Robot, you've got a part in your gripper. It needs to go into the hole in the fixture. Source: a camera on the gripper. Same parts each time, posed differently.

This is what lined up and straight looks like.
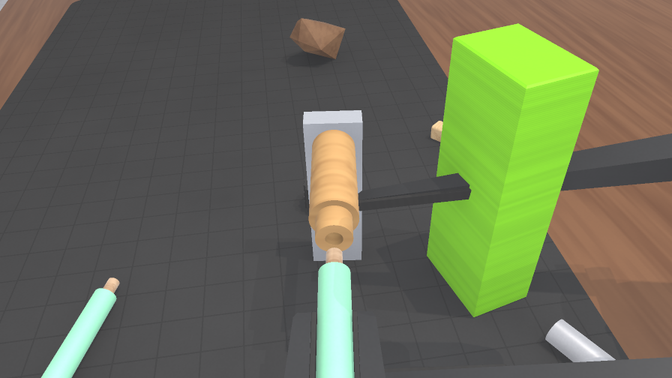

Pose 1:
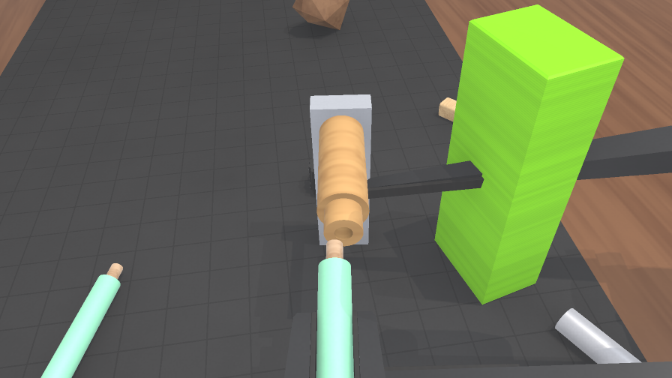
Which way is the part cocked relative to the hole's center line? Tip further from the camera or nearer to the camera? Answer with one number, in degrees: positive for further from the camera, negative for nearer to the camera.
-6
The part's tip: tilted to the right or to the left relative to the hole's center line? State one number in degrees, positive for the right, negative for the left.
0
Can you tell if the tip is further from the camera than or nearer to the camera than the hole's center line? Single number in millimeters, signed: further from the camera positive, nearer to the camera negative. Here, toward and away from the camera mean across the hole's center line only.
+0.4

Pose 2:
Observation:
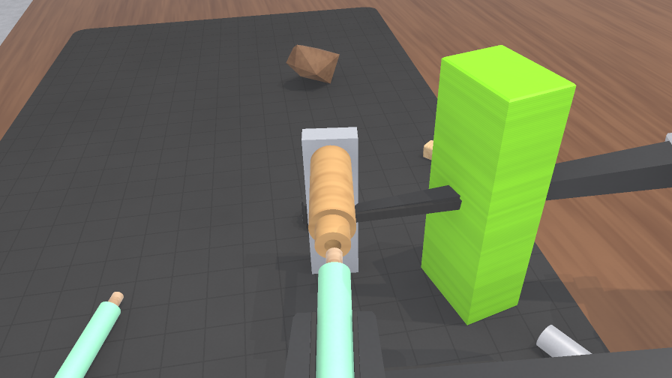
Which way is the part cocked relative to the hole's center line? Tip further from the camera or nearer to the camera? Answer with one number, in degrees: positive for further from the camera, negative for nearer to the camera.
-3
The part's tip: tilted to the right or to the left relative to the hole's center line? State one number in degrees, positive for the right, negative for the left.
+1
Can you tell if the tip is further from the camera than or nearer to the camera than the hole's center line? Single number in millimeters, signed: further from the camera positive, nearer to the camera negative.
-7.0

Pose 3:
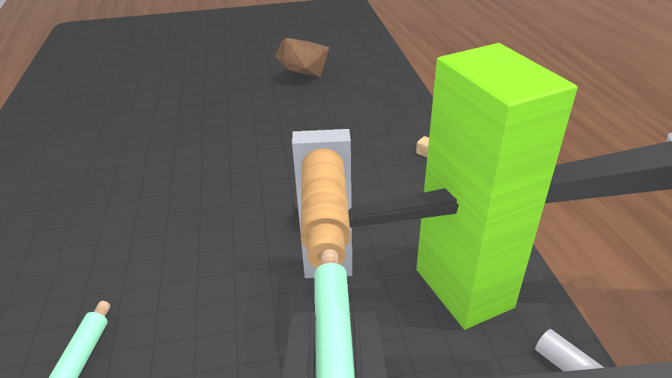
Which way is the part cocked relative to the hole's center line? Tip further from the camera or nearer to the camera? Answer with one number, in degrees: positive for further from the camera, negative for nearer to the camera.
0
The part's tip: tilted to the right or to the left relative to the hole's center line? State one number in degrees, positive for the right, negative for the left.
0
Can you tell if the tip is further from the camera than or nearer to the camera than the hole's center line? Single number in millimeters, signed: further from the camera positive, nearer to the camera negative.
-4.7

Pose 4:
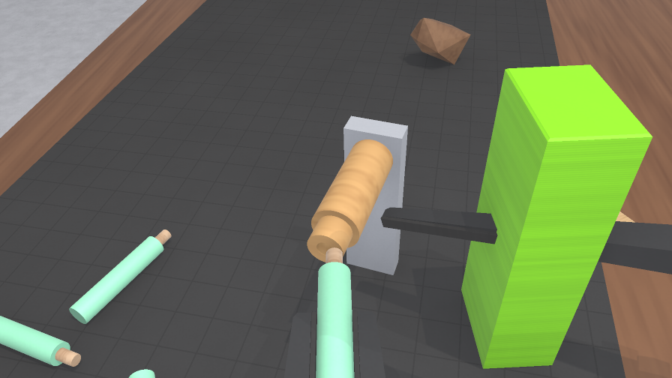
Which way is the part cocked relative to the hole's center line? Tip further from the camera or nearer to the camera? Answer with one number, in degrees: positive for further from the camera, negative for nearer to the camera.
+8
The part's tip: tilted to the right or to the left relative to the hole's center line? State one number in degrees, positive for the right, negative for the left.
-19
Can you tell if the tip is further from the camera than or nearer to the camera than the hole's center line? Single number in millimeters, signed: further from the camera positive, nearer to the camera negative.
-2.5

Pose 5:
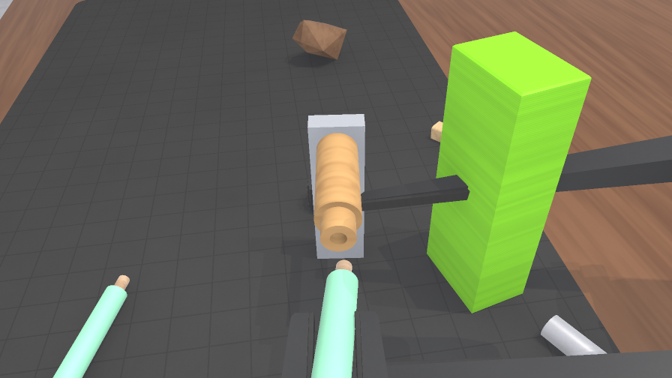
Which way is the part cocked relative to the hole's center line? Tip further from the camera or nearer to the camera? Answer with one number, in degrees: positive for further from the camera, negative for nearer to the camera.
+12
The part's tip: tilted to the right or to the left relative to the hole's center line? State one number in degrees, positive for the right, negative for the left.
+5
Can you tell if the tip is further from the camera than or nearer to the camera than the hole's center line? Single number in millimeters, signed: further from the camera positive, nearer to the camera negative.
-0.6

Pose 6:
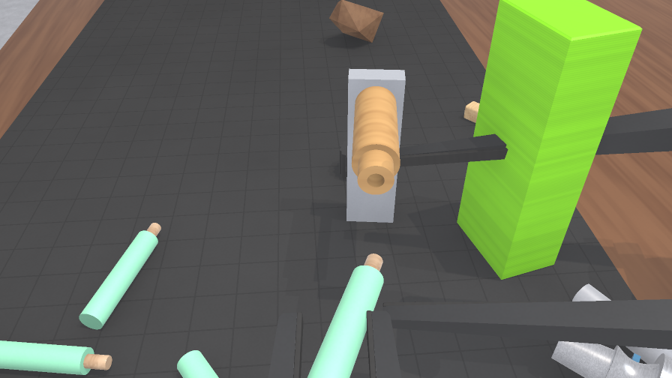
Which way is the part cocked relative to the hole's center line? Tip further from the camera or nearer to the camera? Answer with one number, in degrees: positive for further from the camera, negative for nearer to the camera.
+4
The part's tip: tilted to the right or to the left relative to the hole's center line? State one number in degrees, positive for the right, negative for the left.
+15
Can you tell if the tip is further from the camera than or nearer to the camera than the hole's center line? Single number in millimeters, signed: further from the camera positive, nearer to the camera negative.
+9.7

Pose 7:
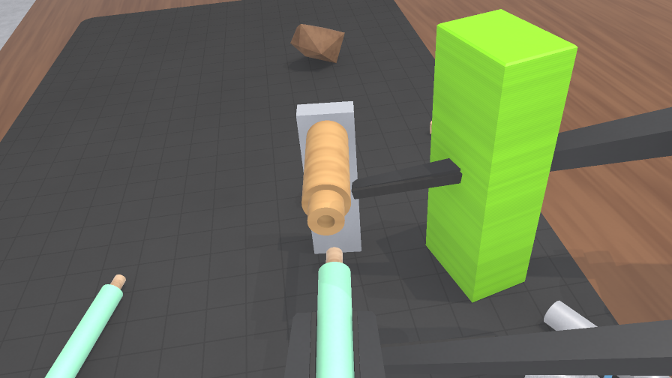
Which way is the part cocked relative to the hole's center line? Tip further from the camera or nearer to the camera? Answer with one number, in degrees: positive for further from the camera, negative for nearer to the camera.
-2
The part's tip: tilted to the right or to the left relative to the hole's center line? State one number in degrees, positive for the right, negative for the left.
0
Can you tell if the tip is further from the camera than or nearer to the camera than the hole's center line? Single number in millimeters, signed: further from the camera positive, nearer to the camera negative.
+0.9
